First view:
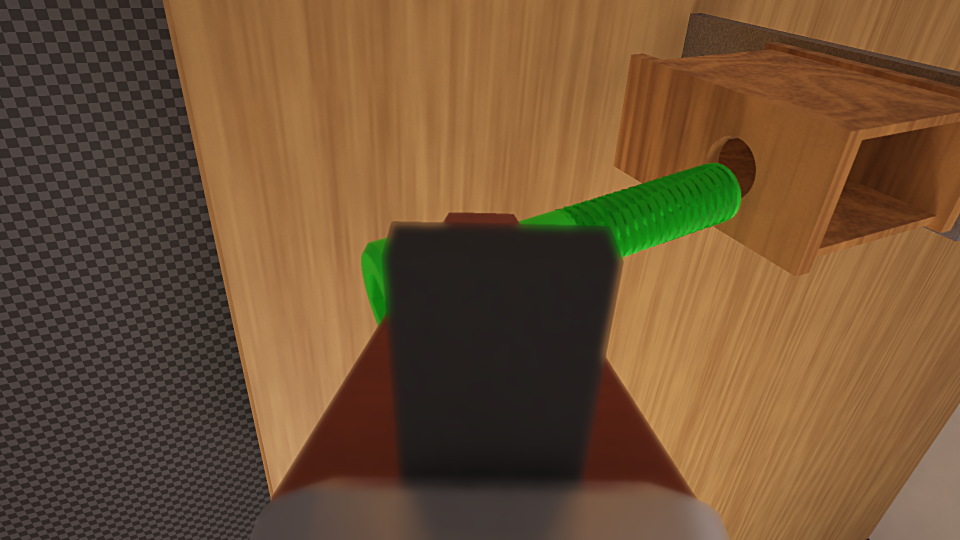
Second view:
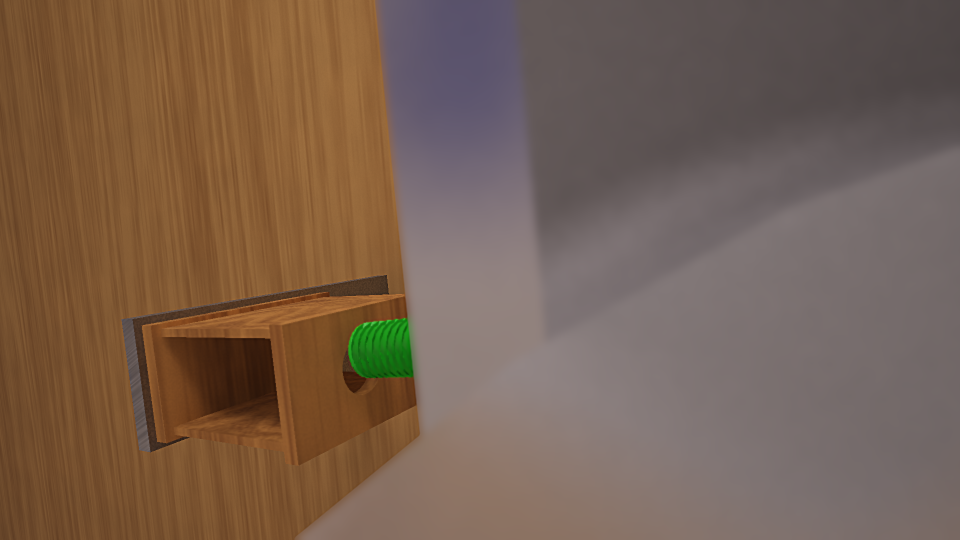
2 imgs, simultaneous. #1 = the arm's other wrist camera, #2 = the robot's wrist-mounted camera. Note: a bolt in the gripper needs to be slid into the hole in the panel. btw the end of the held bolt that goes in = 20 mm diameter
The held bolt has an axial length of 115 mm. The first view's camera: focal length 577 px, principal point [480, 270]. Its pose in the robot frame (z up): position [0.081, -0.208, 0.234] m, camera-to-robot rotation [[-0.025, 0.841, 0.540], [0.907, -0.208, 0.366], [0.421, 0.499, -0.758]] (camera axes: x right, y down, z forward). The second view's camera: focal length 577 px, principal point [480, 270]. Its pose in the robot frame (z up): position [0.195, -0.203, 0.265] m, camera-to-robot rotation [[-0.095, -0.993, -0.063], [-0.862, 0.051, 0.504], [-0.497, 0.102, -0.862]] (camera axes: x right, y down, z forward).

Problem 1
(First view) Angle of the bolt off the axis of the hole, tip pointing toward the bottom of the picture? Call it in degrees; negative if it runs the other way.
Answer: -5
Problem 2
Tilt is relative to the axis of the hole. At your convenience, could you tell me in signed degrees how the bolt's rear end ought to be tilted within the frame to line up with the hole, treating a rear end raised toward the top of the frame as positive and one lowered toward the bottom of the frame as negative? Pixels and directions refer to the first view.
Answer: +5°
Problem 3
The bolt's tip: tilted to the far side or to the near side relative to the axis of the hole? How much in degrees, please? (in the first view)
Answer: 0 degrees
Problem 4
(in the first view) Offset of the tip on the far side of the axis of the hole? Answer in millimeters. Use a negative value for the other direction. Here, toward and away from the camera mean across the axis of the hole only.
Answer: 1.3
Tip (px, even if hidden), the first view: [717, 191]
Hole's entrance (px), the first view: [729, 168]
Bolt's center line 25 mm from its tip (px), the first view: [657, 211]
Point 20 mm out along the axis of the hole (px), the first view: [680, 178]
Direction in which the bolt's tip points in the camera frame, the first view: [0.89, -0.29, 0.36]
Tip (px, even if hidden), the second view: [367, 350]
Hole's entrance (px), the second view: [362, 365]
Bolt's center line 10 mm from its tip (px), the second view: [388, 348]
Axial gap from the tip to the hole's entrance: 5.1 mm
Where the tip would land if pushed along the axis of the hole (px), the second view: [356, 349]
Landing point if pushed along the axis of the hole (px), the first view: [729, 189]
